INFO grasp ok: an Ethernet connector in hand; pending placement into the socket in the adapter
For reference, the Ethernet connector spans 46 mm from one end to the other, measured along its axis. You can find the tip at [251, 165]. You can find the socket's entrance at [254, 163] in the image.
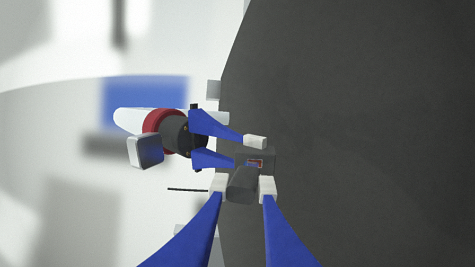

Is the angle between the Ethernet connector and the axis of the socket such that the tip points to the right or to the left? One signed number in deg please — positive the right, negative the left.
5.8
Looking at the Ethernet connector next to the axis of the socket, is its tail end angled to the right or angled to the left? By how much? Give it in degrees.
Left, 5.8 degrees
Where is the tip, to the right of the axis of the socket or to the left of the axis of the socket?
Left
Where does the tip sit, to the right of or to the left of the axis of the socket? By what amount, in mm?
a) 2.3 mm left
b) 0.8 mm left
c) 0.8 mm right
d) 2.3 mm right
a
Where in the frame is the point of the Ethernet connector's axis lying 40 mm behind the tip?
[241, 190]
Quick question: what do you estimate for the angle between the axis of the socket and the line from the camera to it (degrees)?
24.7 degrees
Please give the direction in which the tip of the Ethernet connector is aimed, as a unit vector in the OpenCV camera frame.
[0.23, -0.22, 0.95]
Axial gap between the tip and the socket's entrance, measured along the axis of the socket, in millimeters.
5.7 mm
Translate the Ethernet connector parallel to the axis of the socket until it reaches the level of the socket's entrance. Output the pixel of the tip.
[252, 162]
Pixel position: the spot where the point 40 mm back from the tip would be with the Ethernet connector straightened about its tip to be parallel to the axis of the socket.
[248, 192]
